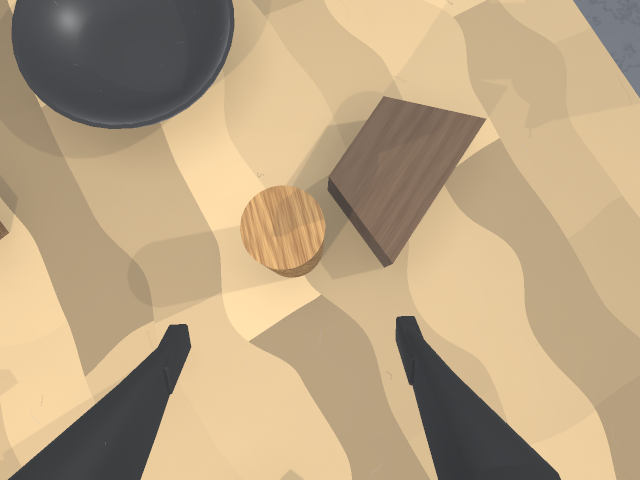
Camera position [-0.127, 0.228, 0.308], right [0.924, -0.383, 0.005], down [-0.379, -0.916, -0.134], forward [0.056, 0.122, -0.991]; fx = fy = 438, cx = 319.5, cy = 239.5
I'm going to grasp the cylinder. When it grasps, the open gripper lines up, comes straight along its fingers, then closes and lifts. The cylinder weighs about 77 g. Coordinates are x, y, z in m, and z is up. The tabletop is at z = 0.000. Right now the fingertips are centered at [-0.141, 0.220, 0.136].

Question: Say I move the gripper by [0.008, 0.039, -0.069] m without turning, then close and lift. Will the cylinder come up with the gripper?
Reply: Yes.

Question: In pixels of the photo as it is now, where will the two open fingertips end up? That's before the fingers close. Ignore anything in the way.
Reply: [215, 253] and [358, 248]
